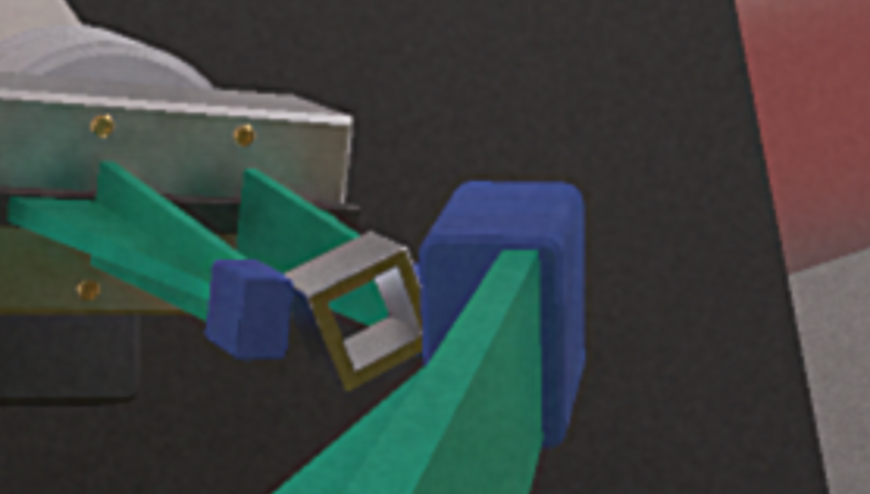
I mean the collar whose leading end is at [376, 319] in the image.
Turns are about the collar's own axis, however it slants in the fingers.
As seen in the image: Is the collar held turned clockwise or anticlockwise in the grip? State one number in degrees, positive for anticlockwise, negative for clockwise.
28
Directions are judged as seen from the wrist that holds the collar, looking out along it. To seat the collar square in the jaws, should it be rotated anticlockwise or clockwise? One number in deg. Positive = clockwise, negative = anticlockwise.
-28
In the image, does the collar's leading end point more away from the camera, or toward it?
Toward
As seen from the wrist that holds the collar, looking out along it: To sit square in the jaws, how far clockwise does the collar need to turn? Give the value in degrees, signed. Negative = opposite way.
-28
